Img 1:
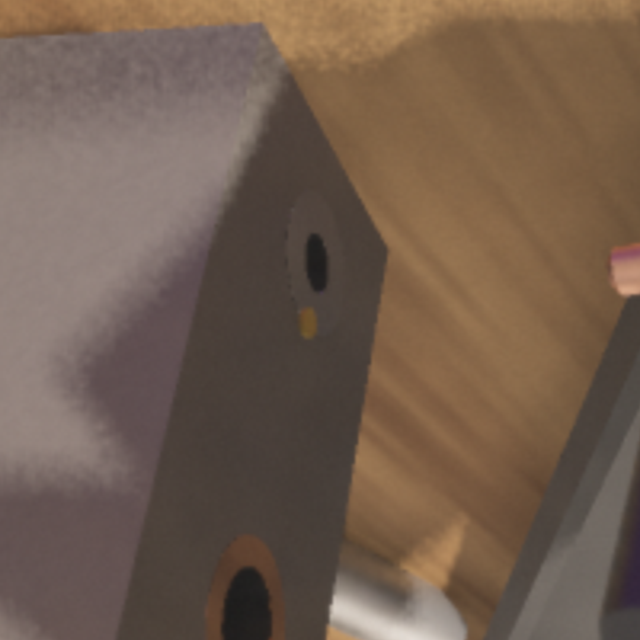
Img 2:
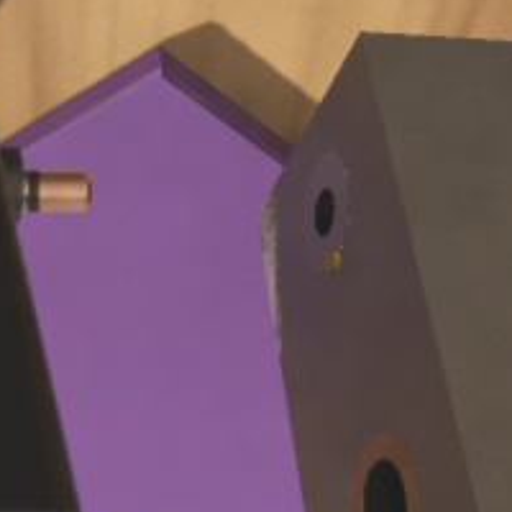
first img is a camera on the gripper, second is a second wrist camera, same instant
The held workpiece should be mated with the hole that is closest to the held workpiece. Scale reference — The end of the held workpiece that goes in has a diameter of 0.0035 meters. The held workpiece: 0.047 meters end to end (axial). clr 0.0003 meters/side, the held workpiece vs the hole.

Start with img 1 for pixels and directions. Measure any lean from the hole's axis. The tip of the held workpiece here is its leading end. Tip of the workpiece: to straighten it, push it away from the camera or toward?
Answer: Toward

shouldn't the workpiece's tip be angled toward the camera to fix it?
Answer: yes

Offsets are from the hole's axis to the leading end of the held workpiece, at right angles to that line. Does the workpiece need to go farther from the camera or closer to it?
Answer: Closer to the camera, by 1.0 mm.

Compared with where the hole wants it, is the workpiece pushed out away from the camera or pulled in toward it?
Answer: Pushed out

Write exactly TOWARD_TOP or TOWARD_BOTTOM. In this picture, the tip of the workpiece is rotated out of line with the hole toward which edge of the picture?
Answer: TOWARD_BOTTOM

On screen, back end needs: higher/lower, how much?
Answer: Lower, 6°

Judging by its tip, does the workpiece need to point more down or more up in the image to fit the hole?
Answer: up

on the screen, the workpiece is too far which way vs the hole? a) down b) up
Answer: a

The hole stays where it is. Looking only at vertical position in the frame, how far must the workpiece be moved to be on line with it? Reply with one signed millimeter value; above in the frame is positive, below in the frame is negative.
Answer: +2.1 mm
